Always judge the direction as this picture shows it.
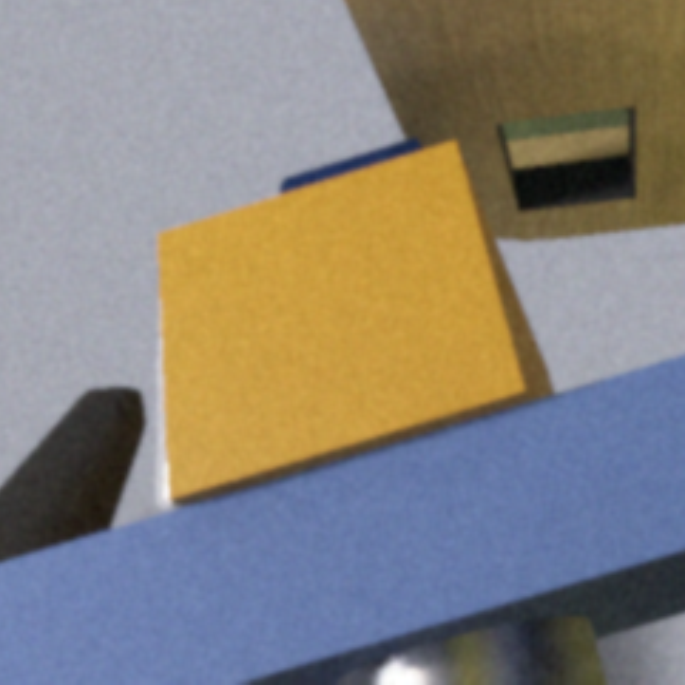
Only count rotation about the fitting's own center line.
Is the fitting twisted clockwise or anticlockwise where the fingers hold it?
Anticlockwise
